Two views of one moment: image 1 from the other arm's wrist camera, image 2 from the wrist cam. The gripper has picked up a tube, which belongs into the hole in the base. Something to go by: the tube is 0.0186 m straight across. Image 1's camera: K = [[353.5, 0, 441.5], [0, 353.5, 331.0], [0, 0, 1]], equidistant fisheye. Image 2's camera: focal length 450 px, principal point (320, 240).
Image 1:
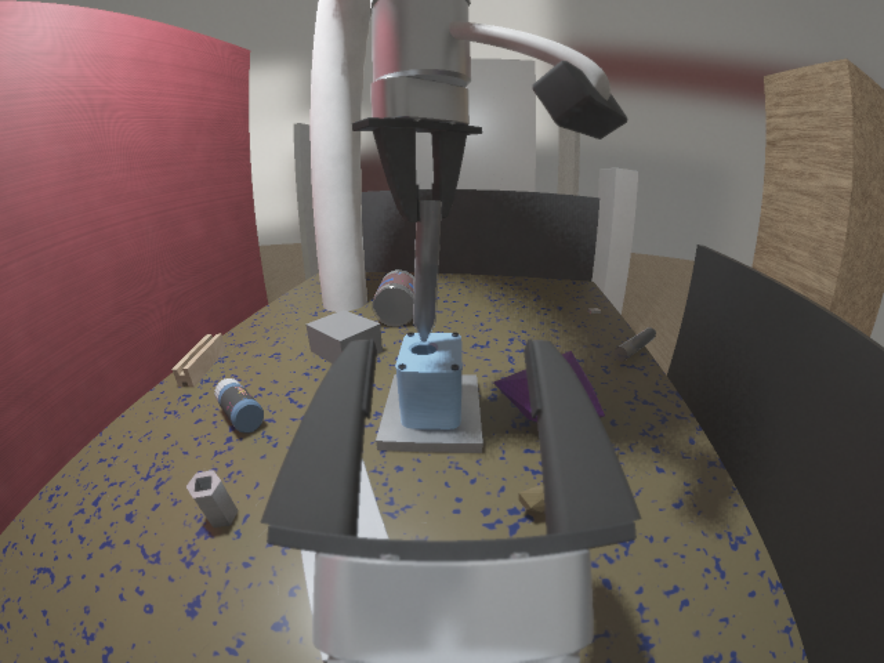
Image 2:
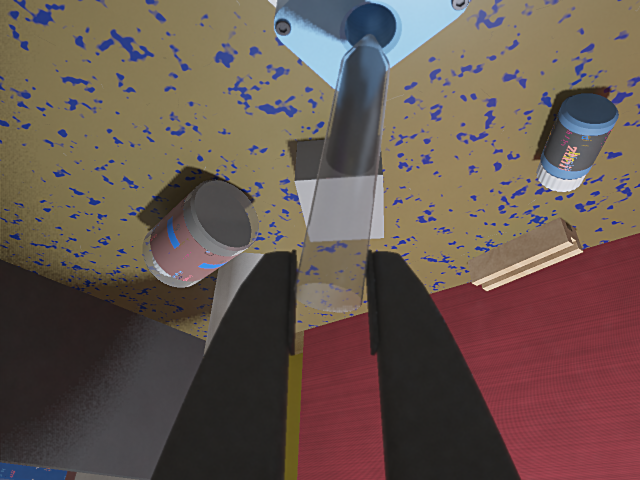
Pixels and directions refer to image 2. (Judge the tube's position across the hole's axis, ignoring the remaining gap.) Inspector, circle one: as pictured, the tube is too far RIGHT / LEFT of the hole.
Left
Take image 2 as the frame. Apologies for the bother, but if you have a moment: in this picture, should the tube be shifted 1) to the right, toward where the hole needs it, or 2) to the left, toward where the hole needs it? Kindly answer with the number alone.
1
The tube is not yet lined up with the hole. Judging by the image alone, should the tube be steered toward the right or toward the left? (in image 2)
Toward the right
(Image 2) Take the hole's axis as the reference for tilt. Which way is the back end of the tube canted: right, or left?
It's canted left.
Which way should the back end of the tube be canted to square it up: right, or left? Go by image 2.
It should be canted right.
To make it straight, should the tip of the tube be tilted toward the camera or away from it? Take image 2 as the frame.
The tip should be tilted 2.2° away from the camera.
